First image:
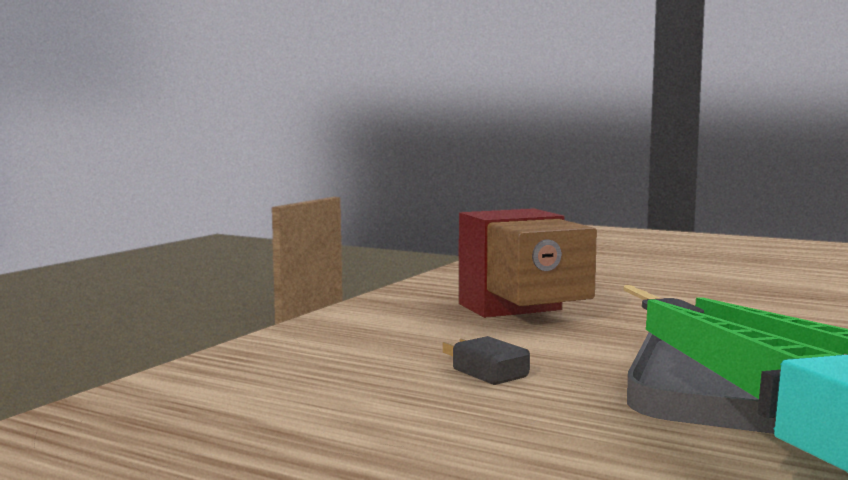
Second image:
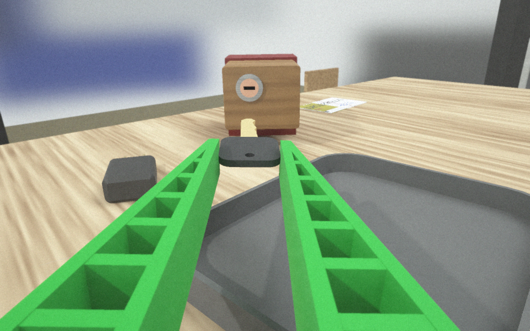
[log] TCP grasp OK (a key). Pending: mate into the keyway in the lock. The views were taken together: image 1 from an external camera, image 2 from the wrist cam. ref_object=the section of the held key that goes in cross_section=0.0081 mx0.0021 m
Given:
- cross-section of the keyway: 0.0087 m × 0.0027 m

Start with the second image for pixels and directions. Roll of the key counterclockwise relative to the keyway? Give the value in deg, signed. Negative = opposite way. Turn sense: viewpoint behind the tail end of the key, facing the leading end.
-3

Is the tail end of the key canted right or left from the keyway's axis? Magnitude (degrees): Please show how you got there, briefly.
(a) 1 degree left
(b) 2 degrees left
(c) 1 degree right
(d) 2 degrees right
Leading end at [248, 120]
50 mm back along its center line: [249, 160]
If it were straight, that would be at [245, 150]
The difference has a component of 4.4 px right
At about 2.46 px/mm, that's 4.4 / 2.46 = 1.8 mm
Its tail end leans asin(1.8 / 50) = 2° that way, so its leading end points left
So: d

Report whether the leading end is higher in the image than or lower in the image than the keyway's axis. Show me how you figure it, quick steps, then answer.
Leading end at [248, 120], keyway at [249, 88]
Gap along the axis ≈ 88.0 mm
Pushed straight in, it lands at [252, 93]
Its miss has a component of 4.9 px down in the image
Scale that way ≈ 1.32 px/mm
Offset = 4.9 / 1.32 = 3.7 mm
So: Lower

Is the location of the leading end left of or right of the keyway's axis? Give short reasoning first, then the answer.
Leading end at [248, 120], keyway at [249, 88]
Gap along the axis ≈ 88.0 mm
Pushed straight in, it lands at [252, 93]
Its miss has a component of 3.0 px right
Scale that way ≈ 1.31 px/mm
Offset = 3.0 / 1.31 = 2.3 mm
So: Right
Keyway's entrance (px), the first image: [547, 255]
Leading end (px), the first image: [626, 286]
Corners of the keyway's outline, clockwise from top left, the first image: [541, 253], [553, 253], [553, 257], [541, 257]
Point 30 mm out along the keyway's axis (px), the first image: [570, 263]
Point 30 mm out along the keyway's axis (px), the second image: [248, 94]
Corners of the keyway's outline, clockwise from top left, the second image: [243, 86], [255, 86], [255, 89], [243, 90]
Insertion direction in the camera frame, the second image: [-0.01, -0.36, 0.93]
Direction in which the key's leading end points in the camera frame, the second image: [-0.05, -0.44, 0.90]
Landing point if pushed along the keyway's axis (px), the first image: [550, 260]

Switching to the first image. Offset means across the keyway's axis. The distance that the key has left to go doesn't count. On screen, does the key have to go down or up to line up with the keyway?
Up

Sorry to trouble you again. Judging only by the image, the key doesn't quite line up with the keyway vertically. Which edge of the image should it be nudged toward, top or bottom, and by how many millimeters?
Top, 2.7 mm
